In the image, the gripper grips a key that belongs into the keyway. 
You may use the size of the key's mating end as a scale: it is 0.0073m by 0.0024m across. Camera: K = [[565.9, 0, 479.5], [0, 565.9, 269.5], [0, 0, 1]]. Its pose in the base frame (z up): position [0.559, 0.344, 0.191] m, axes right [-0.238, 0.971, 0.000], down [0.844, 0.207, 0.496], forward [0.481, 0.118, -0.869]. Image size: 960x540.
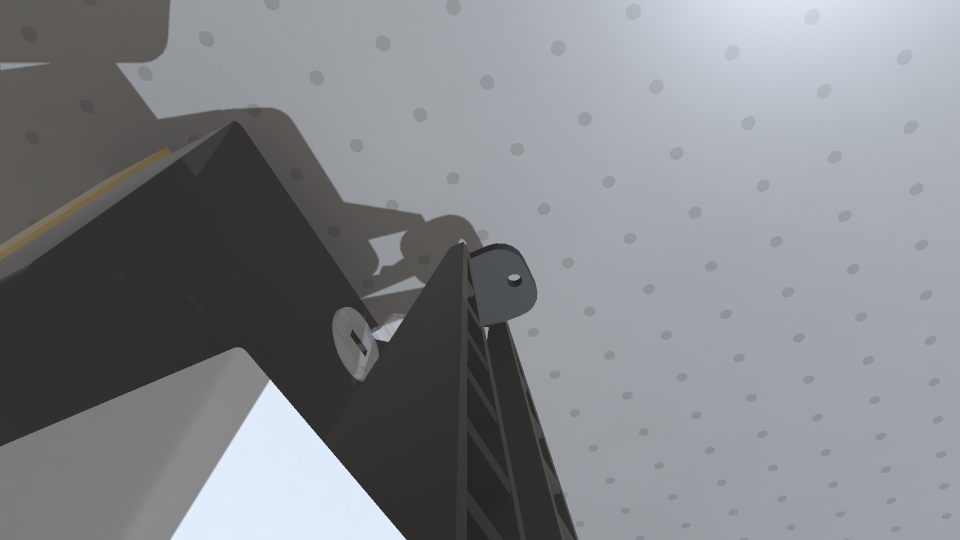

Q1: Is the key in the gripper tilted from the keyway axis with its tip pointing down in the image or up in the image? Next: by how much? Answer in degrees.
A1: 0.0°
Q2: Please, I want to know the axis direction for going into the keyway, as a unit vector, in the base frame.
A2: [0.63, -0.78, 0.00]
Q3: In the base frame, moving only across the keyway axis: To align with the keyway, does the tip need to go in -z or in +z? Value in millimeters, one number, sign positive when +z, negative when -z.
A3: 6.8
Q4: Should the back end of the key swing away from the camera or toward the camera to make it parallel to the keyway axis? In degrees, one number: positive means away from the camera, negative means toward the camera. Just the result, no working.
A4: 0.0
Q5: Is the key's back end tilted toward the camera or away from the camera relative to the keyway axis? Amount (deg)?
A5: 0.0°
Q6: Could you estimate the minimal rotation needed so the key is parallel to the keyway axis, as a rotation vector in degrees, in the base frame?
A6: [0, 0, 0]
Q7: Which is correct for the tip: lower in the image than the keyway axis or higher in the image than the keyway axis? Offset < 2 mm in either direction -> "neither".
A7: neither
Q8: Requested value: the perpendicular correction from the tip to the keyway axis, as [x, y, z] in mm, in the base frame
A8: [-2.2, -1.8, 6.8]
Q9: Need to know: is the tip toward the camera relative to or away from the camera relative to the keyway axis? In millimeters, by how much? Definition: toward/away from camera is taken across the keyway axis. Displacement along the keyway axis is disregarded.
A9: Away, 7.3 mm
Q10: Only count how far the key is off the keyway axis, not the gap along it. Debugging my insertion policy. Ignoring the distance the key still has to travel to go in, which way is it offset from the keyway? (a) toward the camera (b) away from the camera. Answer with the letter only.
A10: b
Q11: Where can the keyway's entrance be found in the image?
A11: (358, 343)
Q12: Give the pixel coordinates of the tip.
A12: (374, 333)
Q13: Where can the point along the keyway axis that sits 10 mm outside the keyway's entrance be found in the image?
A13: (390, 330)
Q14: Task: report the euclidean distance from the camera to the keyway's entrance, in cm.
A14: 15.9 cm
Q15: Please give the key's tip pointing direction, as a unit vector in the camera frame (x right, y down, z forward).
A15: [-0.90, 0.37, 0.21]
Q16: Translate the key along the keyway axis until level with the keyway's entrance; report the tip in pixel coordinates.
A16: (368, 335)
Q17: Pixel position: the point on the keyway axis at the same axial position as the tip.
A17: (364, 340)
